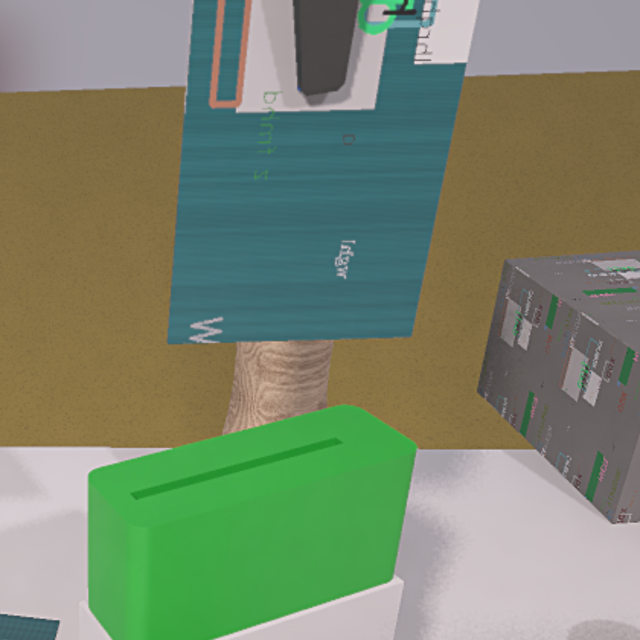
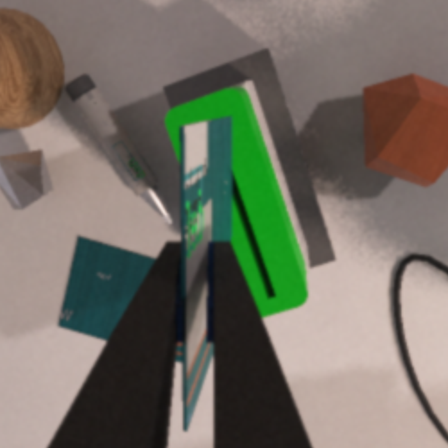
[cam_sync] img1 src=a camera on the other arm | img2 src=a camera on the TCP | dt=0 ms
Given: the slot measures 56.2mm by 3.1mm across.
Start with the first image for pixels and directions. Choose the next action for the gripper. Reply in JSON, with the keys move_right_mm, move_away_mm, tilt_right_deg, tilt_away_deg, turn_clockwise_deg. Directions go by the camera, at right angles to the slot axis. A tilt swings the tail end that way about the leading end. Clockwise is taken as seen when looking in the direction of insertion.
{"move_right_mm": -8.1, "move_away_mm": -5.5, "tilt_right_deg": -2, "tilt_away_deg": -1, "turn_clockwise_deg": -19}
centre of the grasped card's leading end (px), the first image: (289, 340)
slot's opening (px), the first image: (239, 467)
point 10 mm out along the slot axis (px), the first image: (242, 430)
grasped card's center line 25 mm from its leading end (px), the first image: (304, 230)
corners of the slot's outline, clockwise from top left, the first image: (129, 493), (335, 437), (343, 443), (136, 499)
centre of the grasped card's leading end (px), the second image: (230, 211)
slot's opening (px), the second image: (245, 221)
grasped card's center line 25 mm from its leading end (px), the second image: (221, 225)
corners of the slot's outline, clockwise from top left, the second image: (213, 143), (222, 140), (276, 296), (267, 299)
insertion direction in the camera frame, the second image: [0.10, -0.27, 0.96]
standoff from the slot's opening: 3.06 cm
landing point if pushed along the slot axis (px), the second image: (237, 193)
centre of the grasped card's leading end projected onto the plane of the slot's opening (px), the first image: (276, 458)

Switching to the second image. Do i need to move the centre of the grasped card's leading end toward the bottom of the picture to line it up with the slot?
yes
